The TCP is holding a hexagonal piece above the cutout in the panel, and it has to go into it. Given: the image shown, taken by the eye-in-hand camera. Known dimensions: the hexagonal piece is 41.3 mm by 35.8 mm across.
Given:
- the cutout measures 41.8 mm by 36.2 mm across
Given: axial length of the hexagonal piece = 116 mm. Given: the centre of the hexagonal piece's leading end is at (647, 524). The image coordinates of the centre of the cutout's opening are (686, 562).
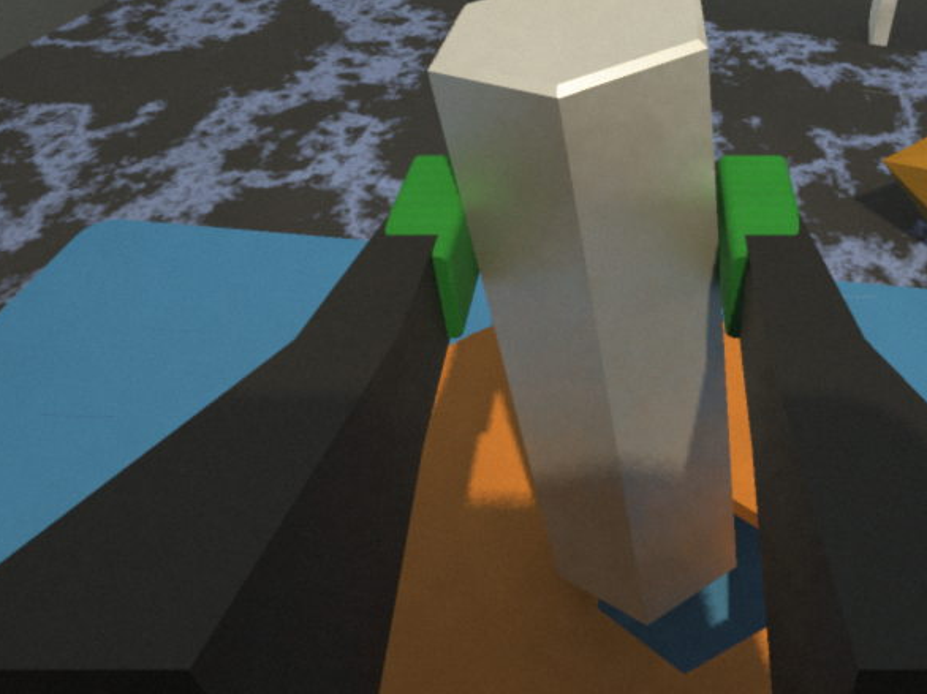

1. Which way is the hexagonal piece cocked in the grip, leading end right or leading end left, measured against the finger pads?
Right
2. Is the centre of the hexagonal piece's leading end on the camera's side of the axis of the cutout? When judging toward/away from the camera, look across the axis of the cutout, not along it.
No
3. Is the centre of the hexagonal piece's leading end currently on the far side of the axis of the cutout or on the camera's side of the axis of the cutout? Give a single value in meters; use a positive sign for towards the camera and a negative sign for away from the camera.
-0.0029
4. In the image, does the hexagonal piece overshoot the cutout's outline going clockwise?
No.
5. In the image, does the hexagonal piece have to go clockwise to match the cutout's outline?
Yes.
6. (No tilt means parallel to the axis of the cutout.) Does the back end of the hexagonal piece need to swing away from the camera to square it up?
No
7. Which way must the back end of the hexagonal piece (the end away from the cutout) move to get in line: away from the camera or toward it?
Toward it
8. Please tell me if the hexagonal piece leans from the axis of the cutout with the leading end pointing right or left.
Right
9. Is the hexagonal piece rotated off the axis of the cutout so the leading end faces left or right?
Right
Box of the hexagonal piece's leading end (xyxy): [566, 450, 729, 615]
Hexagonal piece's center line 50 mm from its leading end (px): (622, 358)
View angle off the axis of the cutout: 26°
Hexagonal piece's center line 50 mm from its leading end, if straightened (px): (656, 377)
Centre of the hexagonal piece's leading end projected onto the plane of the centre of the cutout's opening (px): (646, 543)
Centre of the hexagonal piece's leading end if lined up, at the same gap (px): (688, 544)
